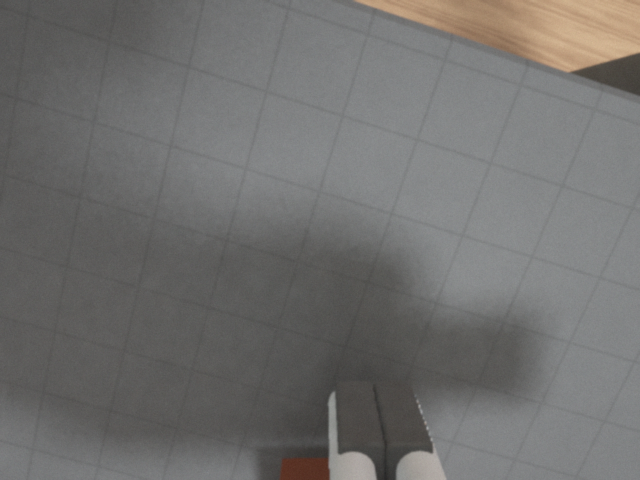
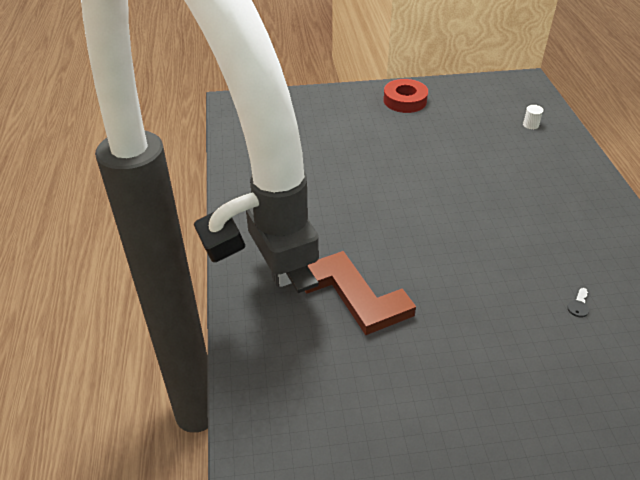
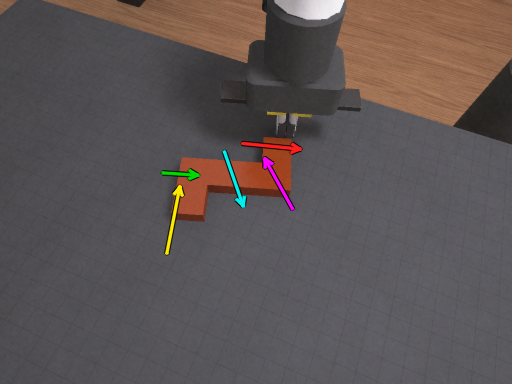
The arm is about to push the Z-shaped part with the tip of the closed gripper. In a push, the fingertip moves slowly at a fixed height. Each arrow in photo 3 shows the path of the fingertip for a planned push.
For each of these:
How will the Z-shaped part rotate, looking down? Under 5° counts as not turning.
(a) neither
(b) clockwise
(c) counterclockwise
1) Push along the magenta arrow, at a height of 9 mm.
c
